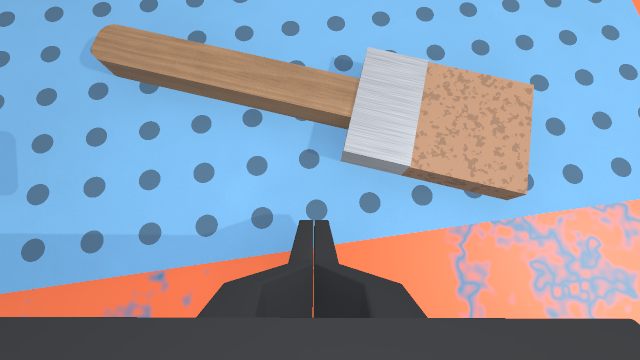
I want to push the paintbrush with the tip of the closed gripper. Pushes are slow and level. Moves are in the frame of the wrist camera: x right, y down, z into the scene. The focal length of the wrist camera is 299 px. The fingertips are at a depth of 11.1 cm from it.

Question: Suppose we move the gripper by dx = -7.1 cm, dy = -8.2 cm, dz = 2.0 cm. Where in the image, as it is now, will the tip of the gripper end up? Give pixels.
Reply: (151, 48)

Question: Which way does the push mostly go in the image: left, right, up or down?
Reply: up

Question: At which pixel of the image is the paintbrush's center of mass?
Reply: (351, 104)

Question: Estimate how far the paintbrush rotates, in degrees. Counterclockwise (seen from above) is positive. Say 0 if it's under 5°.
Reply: -10

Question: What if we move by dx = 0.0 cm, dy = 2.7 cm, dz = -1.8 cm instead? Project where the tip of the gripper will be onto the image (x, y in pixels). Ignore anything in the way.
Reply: (312, 347)

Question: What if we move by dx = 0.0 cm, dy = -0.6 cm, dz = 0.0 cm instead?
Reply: (313, 230)

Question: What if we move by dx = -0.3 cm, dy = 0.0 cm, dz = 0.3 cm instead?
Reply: (305, 244)
